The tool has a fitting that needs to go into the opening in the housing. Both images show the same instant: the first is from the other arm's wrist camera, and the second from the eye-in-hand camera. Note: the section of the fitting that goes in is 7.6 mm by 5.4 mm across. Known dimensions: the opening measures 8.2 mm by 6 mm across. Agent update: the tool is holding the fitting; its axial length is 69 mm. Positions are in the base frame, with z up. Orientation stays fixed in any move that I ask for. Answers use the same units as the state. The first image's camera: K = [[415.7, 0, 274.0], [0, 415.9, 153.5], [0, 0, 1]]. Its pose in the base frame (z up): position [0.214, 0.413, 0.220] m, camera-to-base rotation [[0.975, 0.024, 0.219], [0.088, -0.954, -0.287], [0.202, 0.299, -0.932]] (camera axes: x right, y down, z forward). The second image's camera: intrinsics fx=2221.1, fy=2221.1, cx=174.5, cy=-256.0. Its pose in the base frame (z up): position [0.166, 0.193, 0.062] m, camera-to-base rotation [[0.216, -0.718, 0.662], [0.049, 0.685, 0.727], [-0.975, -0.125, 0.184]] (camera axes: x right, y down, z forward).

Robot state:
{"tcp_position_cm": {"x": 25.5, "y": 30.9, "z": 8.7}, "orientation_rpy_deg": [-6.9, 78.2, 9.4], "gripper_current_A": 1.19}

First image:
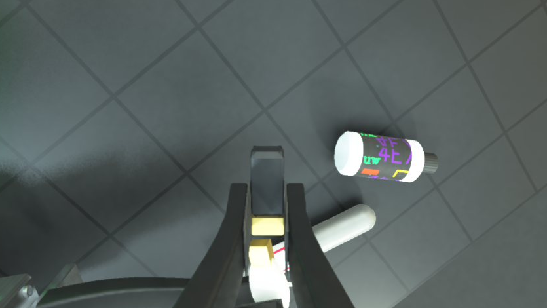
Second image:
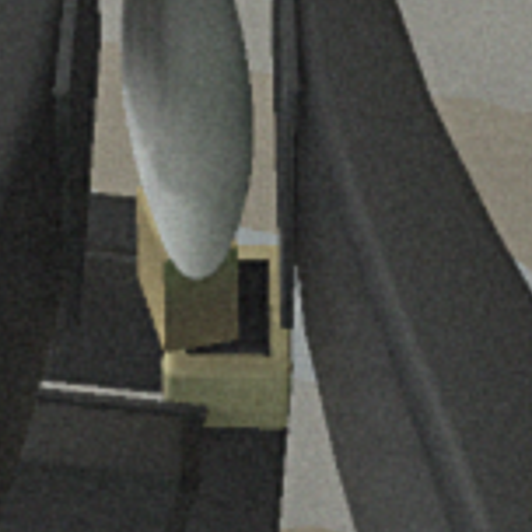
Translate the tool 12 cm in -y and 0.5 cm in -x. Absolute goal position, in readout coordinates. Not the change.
{"x": 25.0, "y": 18.9, "z": 8.7}
